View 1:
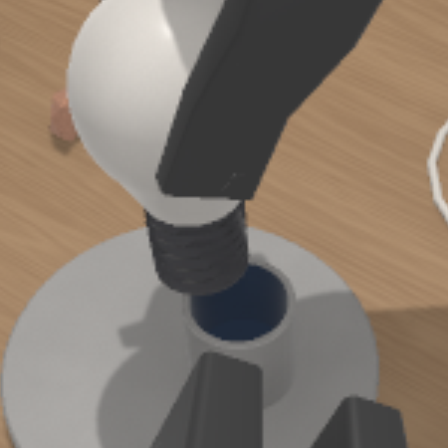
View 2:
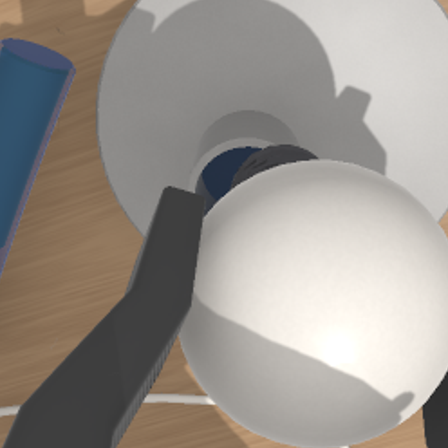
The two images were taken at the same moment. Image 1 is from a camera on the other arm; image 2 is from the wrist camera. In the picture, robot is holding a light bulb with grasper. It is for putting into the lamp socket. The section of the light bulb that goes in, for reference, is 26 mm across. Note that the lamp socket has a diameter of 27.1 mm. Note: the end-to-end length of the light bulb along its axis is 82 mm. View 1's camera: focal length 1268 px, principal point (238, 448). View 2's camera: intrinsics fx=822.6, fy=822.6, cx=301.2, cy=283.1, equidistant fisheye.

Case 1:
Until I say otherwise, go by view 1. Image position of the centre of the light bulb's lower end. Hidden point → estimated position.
(202, 262)
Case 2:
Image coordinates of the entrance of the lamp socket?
(238, 301)
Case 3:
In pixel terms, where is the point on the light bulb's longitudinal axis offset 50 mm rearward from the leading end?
(181, 112)
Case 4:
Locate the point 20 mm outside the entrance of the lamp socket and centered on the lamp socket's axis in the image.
(235, 254)
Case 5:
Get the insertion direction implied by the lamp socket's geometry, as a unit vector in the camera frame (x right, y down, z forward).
[0.04, 0.52, 0.86]
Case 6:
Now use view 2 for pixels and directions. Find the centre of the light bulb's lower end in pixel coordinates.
(281, 193)
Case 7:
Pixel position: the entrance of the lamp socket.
(247, 197)
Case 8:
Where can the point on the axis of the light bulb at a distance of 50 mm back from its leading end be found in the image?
(313, 287)
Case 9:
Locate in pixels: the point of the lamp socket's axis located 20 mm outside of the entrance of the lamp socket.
(246, 225)
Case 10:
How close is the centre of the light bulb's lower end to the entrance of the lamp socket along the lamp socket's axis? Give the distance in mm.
12.6 mm
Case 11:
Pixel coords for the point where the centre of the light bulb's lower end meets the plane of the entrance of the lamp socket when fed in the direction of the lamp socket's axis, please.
(280, 178)
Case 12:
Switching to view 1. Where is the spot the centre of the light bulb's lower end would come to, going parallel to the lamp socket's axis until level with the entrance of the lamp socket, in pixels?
(205, 292)
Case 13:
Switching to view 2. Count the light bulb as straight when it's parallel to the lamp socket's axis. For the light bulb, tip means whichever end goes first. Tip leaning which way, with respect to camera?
Toward the camera.
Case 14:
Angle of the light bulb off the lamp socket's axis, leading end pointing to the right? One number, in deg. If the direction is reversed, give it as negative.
-5
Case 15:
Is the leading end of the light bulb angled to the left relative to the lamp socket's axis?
Yes
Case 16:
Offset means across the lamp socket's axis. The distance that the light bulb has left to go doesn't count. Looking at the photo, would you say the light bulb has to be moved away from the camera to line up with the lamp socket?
Yes
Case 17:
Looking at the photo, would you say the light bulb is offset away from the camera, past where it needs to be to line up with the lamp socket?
No
